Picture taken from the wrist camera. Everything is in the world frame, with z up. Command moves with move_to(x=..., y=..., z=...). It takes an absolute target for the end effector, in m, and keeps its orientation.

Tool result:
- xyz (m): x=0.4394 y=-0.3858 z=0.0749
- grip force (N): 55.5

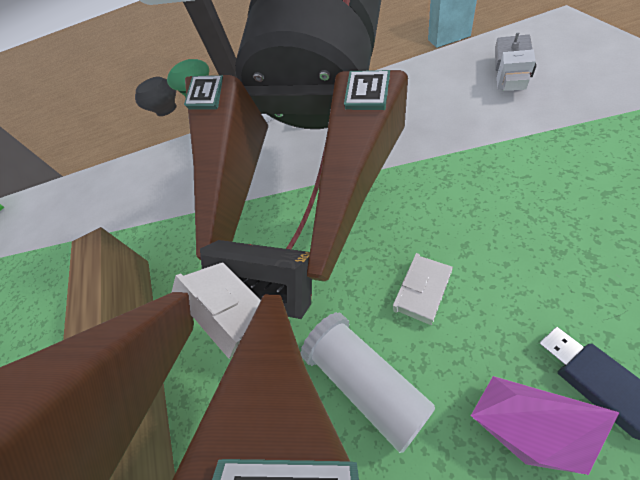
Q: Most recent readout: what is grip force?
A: 55.5 N
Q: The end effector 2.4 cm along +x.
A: move_to(x=0.4634, y=-0.3858, z=0.0749)
